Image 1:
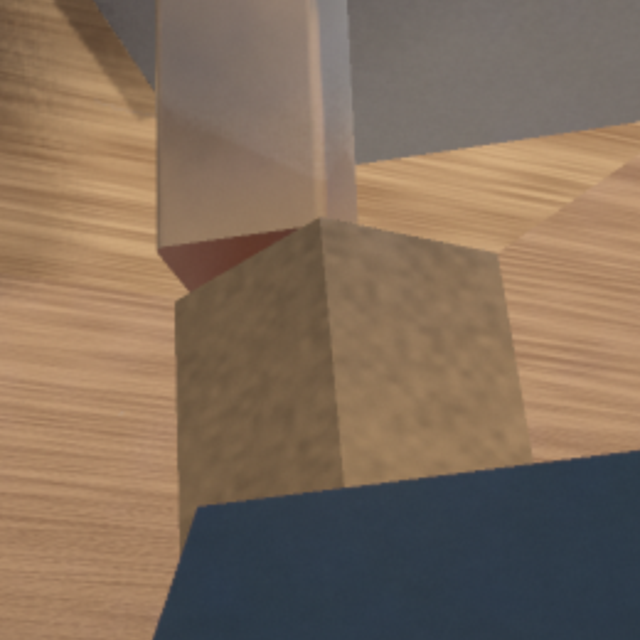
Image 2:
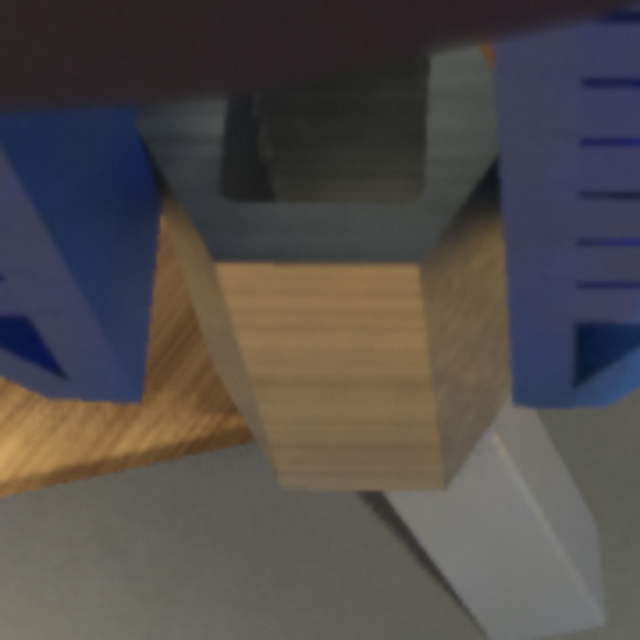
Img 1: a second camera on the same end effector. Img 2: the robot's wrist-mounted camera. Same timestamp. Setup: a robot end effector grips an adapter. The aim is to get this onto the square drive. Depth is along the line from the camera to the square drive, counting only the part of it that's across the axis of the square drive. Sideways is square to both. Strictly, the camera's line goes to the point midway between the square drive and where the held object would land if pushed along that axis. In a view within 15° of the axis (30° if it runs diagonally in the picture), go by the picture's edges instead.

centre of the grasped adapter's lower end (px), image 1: [345, 328]
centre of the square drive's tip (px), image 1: [261, 270]
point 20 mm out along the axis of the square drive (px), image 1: [272, 628]
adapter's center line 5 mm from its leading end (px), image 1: [352, 405]
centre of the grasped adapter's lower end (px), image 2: [371, 368]
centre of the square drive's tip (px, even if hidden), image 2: [392, 342]
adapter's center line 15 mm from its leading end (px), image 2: [347, 233]
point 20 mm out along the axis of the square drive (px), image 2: [268, 145]
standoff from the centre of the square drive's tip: 4 mm
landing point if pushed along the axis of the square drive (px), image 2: [393, 402]
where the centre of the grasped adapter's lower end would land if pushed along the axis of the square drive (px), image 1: [341, 260]
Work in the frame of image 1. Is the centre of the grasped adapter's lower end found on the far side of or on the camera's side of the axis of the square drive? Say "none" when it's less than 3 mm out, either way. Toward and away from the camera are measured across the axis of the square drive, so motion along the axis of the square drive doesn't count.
none
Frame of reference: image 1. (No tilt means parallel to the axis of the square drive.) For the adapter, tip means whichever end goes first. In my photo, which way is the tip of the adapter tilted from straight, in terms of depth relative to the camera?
Away from the camera
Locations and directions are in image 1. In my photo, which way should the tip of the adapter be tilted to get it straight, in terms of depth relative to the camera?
Toward the camera
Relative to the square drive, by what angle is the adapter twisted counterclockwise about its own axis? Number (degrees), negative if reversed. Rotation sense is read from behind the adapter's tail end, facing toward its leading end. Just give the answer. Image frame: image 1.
-5.8
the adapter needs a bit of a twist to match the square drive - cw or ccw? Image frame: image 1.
ccw
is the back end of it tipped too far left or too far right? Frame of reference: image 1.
right
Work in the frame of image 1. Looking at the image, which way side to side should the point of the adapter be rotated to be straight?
Right
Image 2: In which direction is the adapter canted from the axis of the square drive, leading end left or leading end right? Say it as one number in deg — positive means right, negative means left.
-11.4
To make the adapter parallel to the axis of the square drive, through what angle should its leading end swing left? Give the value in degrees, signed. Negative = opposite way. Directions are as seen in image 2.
-11.4
